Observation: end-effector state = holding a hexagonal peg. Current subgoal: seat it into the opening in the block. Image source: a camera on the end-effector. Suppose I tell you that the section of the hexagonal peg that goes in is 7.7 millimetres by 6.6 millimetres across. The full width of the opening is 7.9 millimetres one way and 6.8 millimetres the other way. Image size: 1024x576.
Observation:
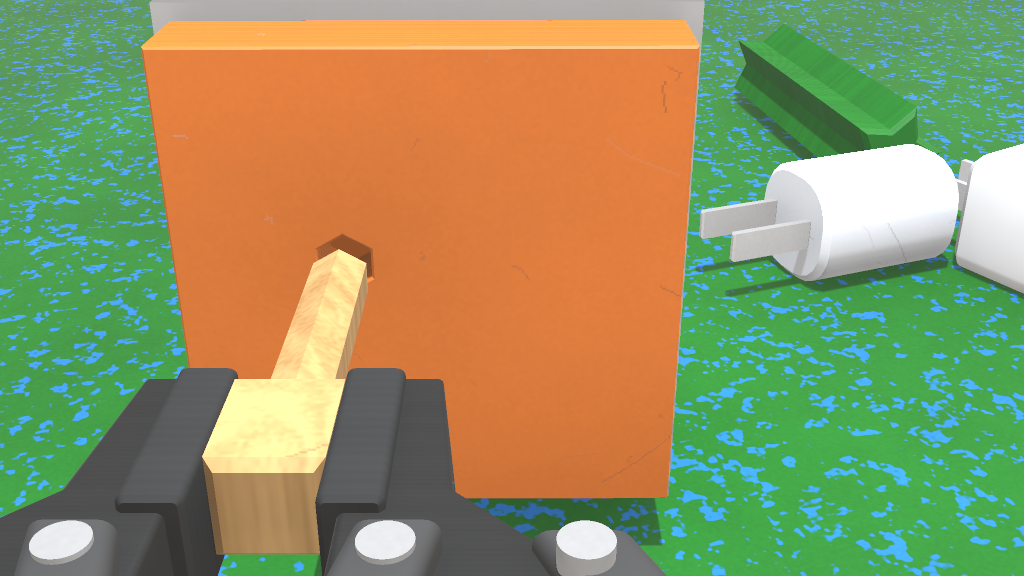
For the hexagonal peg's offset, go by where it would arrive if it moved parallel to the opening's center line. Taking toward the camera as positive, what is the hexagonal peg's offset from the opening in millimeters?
0.6 mm

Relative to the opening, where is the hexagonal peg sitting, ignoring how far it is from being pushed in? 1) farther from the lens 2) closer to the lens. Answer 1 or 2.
2

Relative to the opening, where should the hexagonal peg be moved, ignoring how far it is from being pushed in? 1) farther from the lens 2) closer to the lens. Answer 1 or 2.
1
